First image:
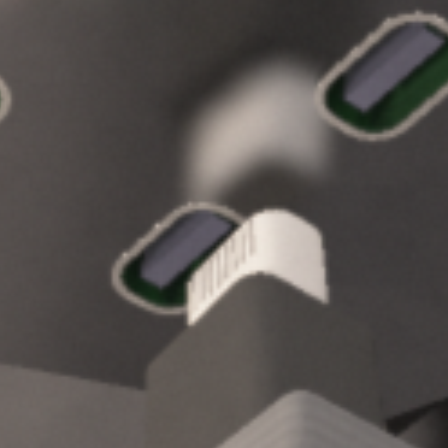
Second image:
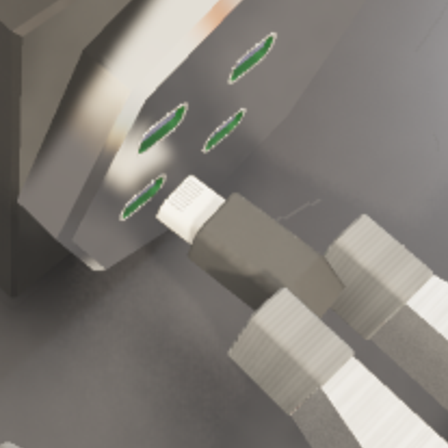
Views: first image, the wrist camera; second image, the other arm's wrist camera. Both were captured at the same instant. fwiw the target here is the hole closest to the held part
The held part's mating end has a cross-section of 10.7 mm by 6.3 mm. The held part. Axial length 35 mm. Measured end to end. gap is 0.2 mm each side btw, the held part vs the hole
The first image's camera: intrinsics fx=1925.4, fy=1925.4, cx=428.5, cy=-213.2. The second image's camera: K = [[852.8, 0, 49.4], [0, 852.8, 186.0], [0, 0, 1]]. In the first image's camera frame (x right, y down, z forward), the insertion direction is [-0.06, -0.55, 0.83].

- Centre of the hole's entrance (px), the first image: [186, 259]
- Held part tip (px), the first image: [255, 262]
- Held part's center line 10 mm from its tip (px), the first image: [261, 363]
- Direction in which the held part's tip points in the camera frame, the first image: [-0.12, -0.49, 0.86]
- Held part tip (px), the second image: [174, 196]
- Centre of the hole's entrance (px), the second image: [143, 197]
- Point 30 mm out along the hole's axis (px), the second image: [261, 306]
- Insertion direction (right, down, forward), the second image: [-0.68, -0.65, 0.35]
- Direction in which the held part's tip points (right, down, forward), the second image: [-0.74, -0.60, 0.32]
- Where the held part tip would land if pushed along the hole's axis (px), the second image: [162, 185]
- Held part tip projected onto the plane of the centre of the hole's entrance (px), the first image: [256, 229]

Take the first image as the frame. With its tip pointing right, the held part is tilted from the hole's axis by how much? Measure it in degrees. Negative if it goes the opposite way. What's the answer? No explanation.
-3

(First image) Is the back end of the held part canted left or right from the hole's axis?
Right

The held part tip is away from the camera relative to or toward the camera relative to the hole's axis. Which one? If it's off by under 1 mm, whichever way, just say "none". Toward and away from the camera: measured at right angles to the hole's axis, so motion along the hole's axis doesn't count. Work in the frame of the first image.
Toward

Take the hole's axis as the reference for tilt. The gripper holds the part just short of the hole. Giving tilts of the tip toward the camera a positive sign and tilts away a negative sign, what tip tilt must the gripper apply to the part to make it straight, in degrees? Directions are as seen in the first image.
+4°

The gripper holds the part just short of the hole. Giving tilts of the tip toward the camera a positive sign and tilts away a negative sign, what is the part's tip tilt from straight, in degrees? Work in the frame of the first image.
-4°

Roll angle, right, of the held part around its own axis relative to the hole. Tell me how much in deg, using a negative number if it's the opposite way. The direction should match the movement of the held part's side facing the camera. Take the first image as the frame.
0

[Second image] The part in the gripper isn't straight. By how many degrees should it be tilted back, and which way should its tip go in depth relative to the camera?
2°, tip away from the camera
